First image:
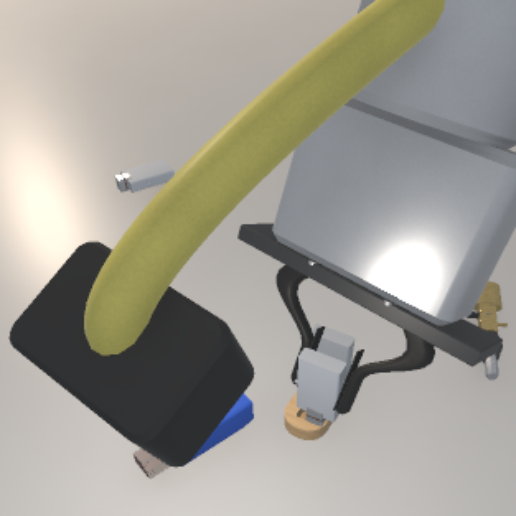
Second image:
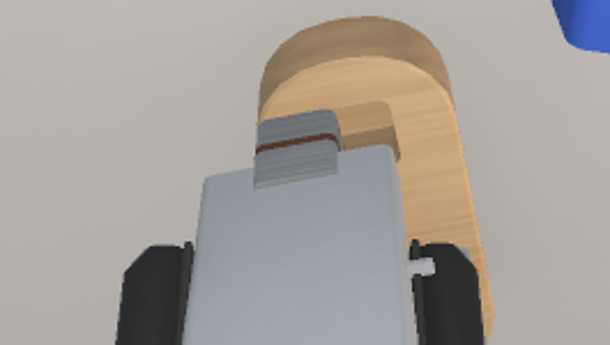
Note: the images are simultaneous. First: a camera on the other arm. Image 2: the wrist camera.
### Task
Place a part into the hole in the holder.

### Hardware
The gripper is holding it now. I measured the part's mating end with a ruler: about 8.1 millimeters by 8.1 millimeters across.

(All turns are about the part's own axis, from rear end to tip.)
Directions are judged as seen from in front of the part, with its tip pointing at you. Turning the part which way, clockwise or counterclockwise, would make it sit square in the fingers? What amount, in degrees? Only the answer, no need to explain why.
counterclockwise, 13 degrees
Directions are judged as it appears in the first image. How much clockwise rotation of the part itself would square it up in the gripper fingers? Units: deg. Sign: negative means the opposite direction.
13
